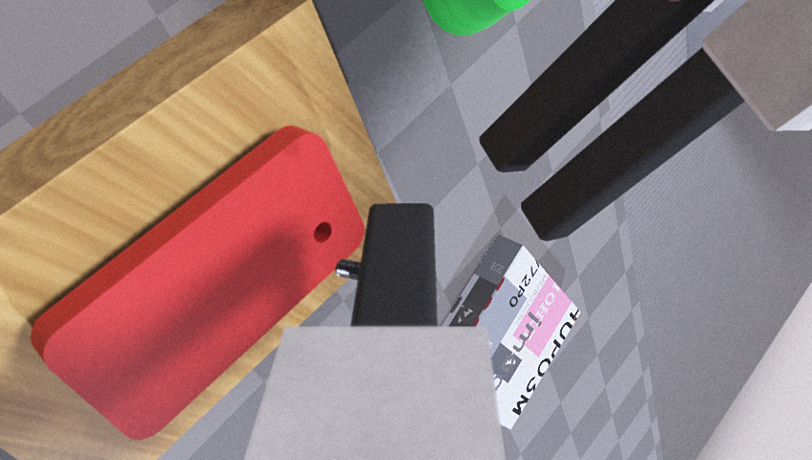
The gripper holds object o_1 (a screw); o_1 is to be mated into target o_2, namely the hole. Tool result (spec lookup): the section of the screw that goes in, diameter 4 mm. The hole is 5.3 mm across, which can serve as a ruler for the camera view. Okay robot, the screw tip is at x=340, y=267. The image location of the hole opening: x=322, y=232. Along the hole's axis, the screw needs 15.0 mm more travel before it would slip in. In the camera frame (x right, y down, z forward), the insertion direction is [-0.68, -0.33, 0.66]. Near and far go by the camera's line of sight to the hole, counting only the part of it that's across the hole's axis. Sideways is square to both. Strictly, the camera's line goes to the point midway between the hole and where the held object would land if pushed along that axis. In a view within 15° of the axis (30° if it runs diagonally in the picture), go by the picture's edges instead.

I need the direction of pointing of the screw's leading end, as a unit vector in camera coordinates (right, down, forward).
[-0.81, -0.12, 0.58]
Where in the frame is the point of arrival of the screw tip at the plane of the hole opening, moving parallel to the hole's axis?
x=301, y=243
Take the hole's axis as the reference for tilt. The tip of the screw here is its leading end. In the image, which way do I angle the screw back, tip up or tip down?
Tip up
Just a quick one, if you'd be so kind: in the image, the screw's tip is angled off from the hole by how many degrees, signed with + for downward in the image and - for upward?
+15°
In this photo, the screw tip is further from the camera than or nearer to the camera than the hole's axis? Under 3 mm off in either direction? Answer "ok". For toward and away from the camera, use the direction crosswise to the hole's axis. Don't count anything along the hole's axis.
Nearer
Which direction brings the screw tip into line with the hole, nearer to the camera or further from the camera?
Further
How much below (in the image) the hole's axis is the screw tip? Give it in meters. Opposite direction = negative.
+0.0048
